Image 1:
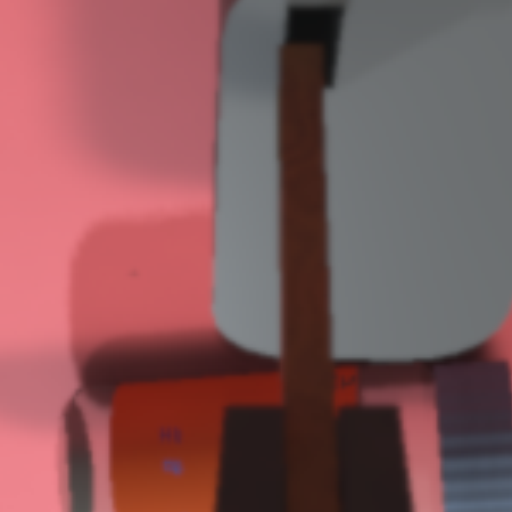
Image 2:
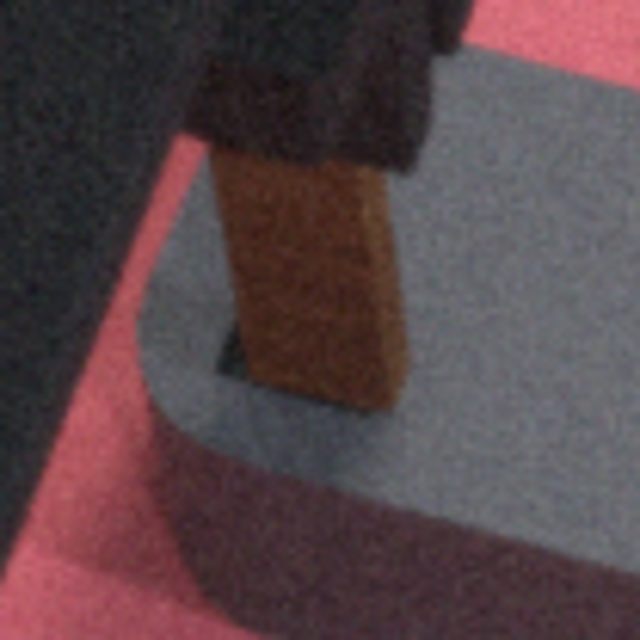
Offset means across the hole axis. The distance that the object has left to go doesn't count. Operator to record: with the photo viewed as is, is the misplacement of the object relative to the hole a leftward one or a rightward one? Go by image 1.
Leftward
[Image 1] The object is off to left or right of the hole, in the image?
Left
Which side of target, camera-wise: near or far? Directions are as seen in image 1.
Far.
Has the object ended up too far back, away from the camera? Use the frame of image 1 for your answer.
Yes
